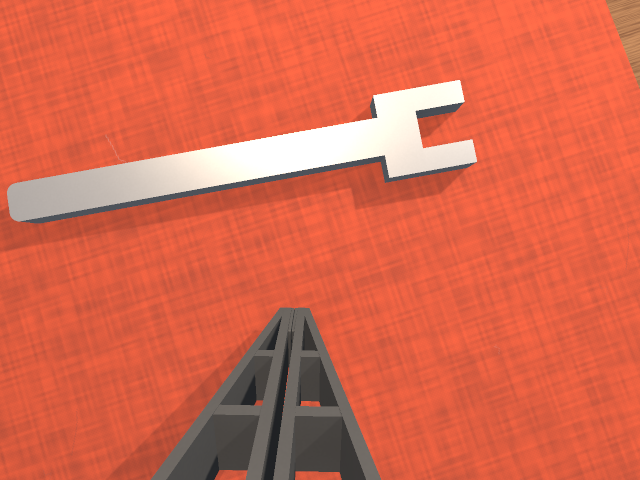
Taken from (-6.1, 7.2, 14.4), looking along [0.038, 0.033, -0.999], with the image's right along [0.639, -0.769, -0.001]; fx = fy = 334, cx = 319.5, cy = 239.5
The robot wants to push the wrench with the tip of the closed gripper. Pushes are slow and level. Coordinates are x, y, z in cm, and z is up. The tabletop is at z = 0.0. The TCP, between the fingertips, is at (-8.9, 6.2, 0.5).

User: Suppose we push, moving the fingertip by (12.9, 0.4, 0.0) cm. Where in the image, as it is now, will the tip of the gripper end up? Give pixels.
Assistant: (482, 84)

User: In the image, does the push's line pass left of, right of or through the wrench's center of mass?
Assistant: Right of it

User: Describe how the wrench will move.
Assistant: It slides, and turns counterclockwise by about 15° (seen from above).

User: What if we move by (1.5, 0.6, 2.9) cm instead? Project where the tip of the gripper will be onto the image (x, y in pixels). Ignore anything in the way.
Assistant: (302, 296)

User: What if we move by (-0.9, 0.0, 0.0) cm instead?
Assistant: (280, 342)
